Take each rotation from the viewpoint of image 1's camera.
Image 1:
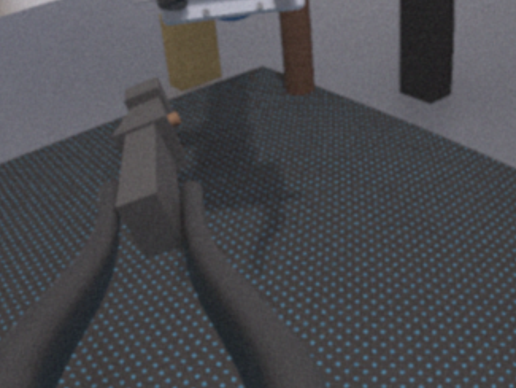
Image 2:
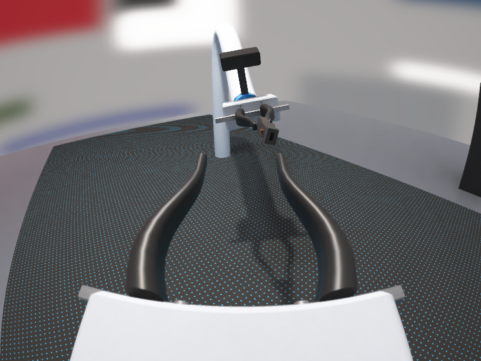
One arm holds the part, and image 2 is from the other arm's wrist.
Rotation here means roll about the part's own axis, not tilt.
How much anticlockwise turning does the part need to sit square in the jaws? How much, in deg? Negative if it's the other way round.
-24
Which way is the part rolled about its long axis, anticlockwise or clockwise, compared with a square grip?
Anticlockwise
